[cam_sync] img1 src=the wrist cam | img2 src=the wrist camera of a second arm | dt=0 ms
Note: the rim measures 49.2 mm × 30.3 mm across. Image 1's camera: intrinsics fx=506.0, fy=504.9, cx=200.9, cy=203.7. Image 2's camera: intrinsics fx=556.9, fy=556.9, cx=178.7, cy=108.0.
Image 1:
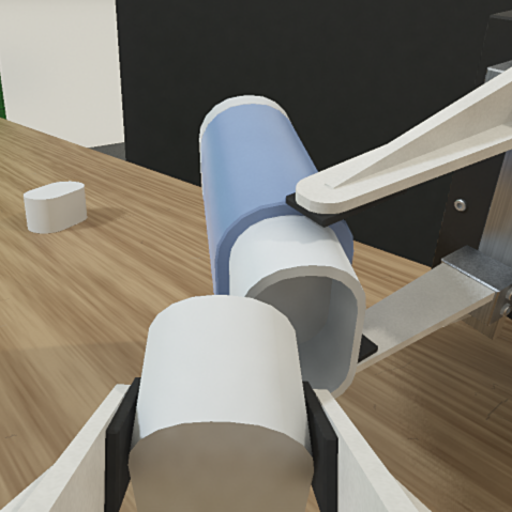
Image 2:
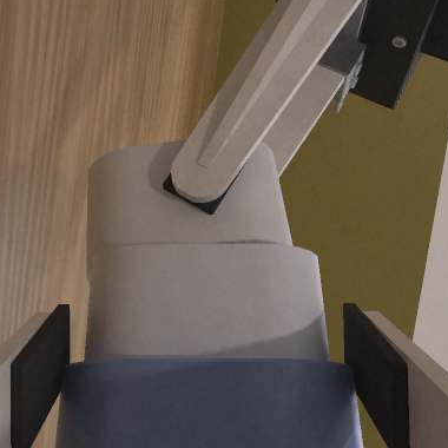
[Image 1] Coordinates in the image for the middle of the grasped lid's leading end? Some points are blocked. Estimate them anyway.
x=221, y=371
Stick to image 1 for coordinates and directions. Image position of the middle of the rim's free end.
x=299, y=345
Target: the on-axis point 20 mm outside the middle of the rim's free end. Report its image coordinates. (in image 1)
x=320, y=415
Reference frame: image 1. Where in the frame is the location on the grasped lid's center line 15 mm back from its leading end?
x=220, y=429
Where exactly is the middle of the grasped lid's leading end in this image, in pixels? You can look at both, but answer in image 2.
x=191, y=271
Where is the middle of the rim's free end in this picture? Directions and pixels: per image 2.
x=204, y=264
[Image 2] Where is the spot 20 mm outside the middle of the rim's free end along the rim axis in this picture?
x=202, y=180
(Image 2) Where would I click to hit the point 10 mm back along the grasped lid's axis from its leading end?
x=187, y=235
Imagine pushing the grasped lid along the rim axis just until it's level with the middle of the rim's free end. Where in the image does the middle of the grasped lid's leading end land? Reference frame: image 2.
x=191, y=285
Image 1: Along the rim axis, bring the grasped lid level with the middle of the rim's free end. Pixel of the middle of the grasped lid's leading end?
x=220, y=360
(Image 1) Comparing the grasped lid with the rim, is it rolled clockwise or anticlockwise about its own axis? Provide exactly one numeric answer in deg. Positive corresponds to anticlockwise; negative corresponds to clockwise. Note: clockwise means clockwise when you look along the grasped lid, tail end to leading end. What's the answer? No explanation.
-1.6
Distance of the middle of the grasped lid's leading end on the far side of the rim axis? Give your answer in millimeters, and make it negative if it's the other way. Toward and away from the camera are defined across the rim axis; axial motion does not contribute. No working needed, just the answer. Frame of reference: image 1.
0.3
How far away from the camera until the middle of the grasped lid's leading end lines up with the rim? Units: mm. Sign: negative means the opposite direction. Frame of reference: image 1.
-0.3
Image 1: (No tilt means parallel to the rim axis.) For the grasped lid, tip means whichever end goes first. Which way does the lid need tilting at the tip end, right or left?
Left
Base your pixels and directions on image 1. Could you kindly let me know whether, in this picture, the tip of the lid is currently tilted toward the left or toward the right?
The tip is tilted toward the right.
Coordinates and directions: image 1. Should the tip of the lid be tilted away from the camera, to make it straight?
Yes
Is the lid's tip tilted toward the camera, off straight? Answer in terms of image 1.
Yes.
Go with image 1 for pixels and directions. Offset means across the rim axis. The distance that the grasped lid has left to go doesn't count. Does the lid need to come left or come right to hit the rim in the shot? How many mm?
Right, 20.0 mm
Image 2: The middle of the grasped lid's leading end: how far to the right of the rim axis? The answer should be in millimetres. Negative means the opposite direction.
-3.1
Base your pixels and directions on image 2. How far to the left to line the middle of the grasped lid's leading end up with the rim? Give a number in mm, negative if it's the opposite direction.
-3.1
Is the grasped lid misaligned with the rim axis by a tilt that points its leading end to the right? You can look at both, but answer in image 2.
yes
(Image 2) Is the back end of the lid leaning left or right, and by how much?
Left, 5.2°
